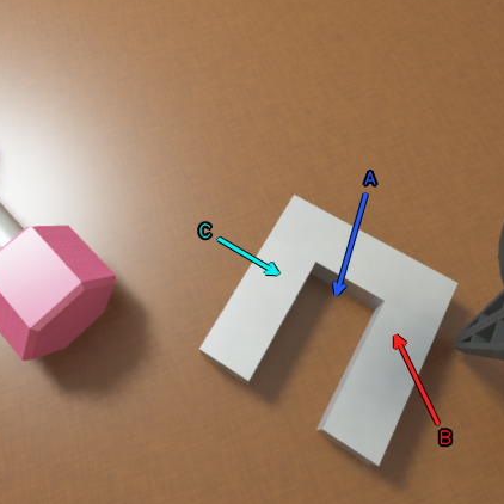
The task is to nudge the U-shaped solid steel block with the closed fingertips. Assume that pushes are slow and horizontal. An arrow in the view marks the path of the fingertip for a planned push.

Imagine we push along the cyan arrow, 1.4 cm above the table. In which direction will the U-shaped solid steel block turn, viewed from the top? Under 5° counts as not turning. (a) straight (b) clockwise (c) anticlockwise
a
